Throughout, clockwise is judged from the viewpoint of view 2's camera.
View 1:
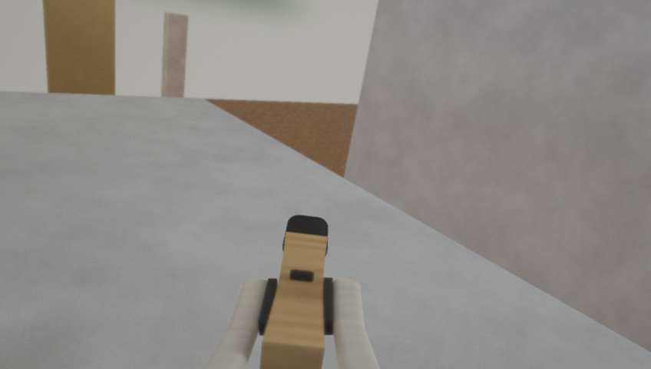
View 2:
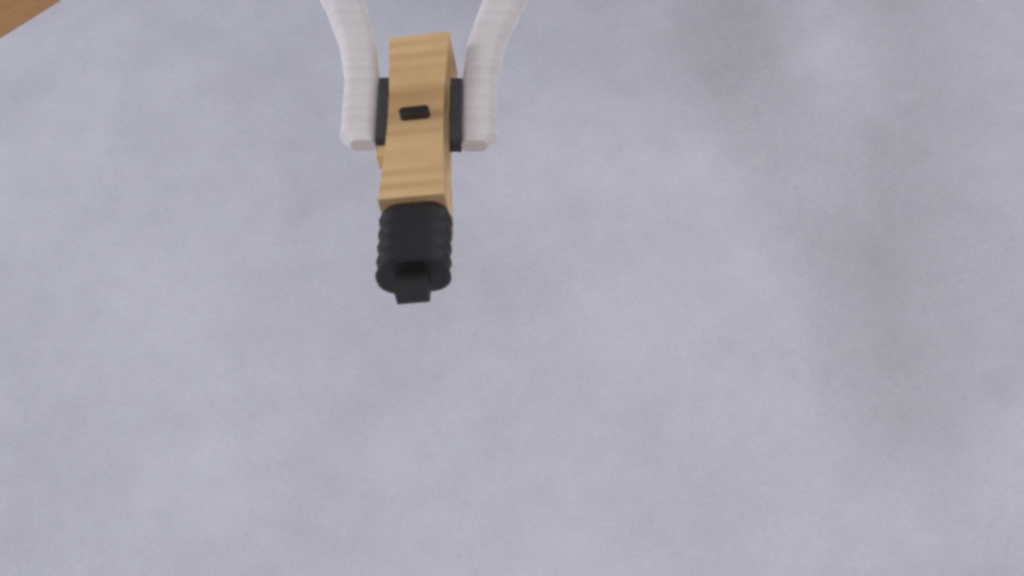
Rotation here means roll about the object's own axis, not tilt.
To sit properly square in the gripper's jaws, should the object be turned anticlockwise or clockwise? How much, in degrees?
Clockwise, 8°

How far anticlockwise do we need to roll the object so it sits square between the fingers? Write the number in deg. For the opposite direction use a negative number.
-8
